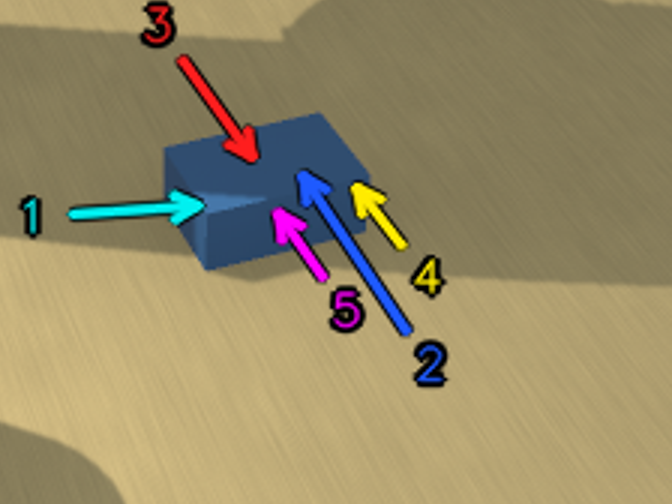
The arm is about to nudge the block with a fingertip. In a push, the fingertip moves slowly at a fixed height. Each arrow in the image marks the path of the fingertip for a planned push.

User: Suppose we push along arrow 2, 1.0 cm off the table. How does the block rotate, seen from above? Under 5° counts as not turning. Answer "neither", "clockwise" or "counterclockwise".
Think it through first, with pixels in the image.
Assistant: The push goes from (406, 331) to (303, 176).
In the image, it goes mostly up.
The center of mass is at (264, 190). Projected to the push's height, it's at (264, 185).
The push's line passes right of the center of mass.
Pushing up, right of the center of mass, turns it counterclockwise.
Answer: counterclockwise
